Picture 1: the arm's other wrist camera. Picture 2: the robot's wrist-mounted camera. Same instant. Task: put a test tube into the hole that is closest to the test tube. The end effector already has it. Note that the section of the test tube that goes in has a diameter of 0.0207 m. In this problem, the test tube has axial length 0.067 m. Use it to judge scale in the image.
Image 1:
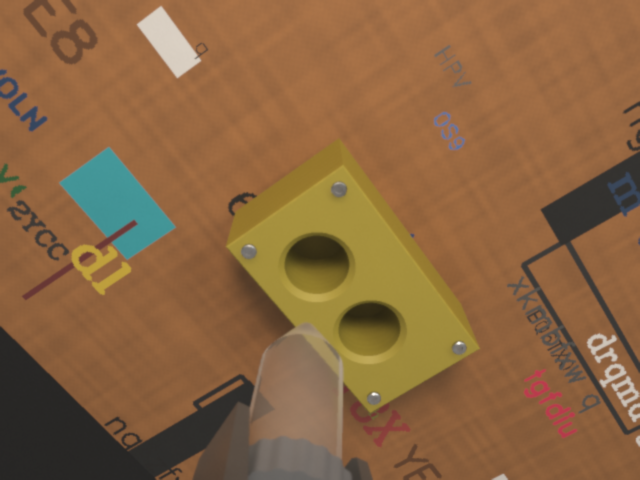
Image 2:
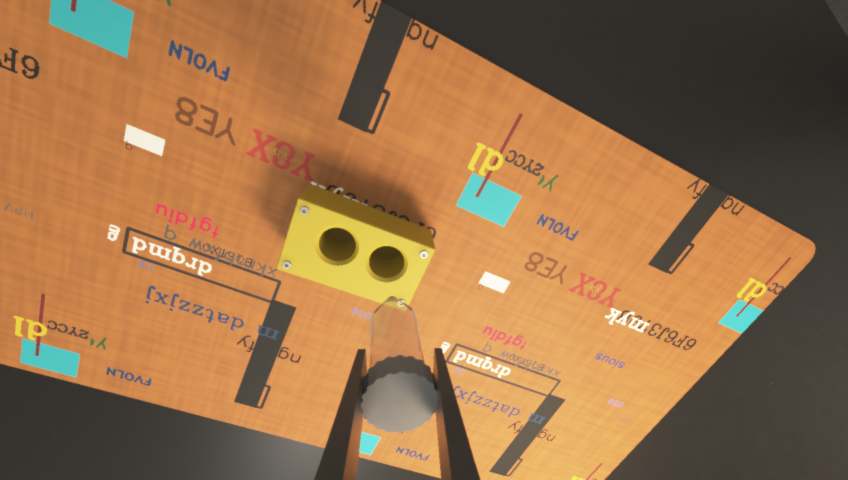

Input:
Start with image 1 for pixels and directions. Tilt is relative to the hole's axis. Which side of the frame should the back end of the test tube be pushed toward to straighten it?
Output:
Right
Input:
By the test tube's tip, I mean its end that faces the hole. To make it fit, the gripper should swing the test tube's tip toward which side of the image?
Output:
Left
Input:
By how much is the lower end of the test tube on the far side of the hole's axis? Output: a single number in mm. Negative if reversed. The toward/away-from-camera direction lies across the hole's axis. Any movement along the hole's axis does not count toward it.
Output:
-1.7
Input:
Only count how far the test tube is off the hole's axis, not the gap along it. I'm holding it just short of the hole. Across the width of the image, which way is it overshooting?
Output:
To the left.
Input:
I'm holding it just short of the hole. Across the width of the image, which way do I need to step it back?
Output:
To the right.
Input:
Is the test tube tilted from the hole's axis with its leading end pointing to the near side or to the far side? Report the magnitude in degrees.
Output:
0°
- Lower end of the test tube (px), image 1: (306, 330)
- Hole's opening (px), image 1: (316, 268)
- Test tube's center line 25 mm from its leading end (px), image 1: (299, 385)
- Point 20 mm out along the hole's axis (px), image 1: (317, 296)
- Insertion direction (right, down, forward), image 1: [-0.01, -0.40, 0.92]
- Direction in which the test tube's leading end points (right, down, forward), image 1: [0.04, -0.40, 0.92]
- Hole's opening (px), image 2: (386, 263)
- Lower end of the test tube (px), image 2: (392, 300)
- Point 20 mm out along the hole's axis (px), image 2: (385, 279)
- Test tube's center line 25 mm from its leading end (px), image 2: (394, 329)
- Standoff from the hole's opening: 42.3 mm
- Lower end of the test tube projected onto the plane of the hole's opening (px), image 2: (392, 263)
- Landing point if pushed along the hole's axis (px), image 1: (307, 263)
